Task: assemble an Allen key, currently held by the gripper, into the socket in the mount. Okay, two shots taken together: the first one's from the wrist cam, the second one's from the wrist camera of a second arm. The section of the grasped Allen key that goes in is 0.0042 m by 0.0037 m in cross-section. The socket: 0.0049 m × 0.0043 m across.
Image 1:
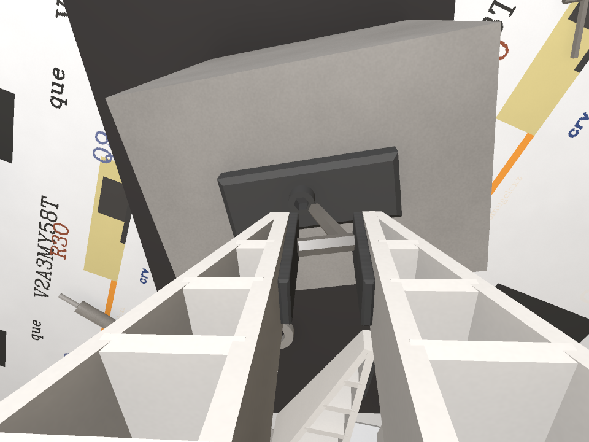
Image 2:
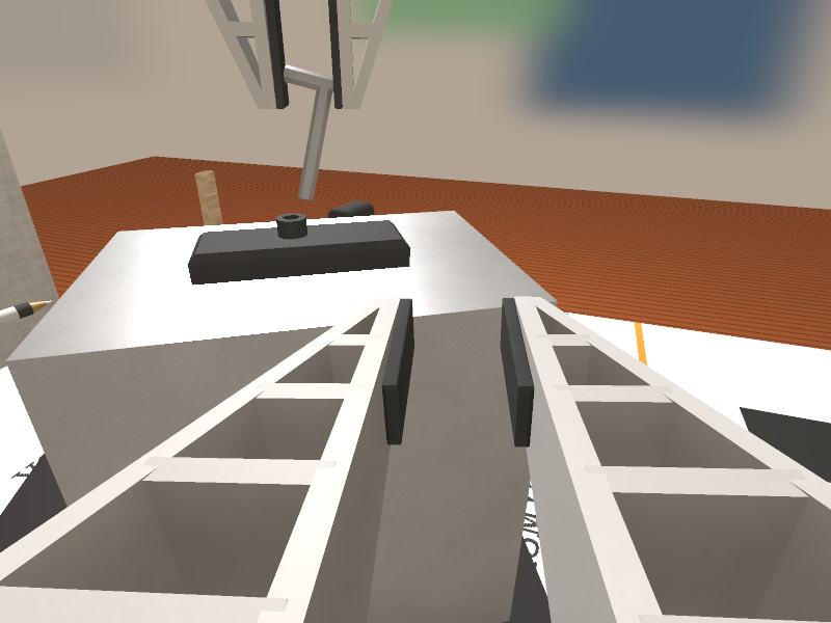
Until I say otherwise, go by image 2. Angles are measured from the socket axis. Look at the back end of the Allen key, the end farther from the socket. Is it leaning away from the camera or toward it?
Away
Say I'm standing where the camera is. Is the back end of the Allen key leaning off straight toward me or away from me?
Away
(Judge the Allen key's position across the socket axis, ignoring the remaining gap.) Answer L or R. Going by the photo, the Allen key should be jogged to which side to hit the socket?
L
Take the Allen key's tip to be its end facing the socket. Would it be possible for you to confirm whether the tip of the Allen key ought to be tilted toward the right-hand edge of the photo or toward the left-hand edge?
It ought to be tilted toward the right-hand edge.
